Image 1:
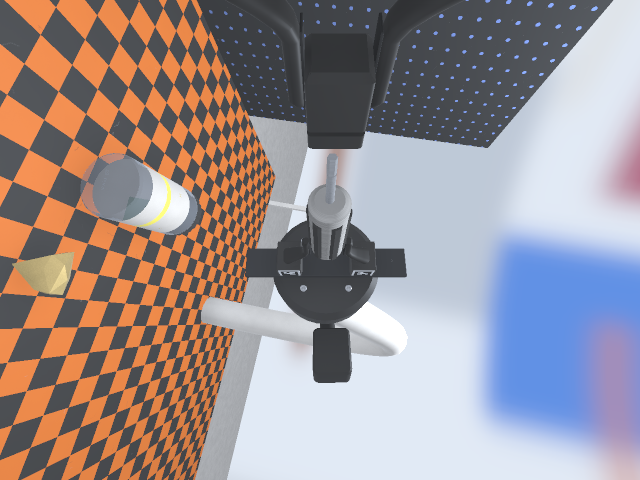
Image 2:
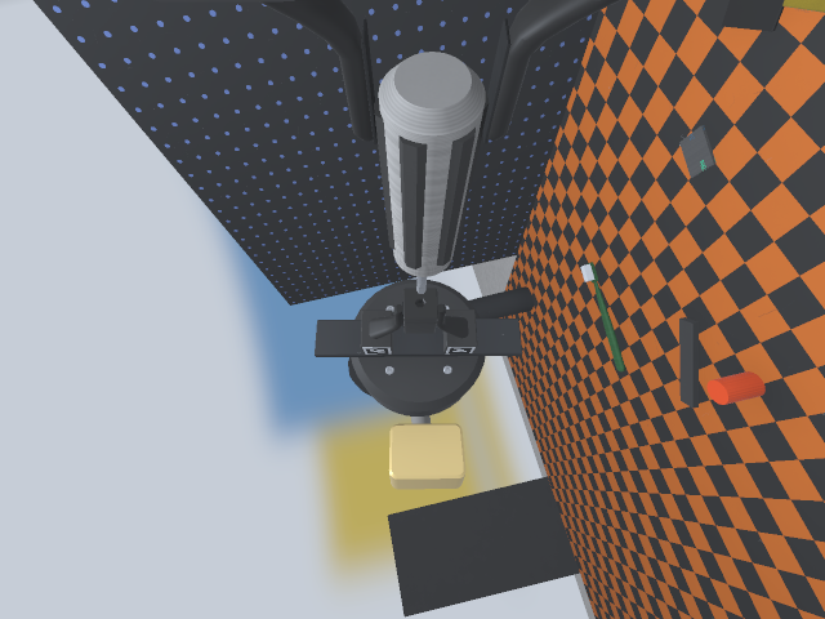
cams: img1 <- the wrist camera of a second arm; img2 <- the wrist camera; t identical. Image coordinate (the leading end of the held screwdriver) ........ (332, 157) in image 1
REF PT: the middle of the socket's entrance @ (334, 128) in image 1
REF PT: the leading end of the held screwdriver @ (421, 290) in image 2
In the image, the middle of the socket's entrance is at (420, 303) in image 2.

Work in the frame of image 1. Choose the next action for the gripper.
It's lined up and straight, so push it straight in.
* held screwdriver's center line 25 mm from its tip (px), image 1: (330, 192)
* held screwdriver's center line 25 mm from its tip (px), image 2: (422, 262)
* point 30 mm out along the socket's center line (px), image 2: (422, 274)
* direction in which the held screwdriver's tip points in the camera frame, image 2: [0.00, 0.34, 0.94]
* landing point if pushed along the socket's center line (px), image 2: (420, 302)
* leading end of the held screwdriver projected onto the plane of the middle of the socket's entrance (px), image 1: (334, 128)
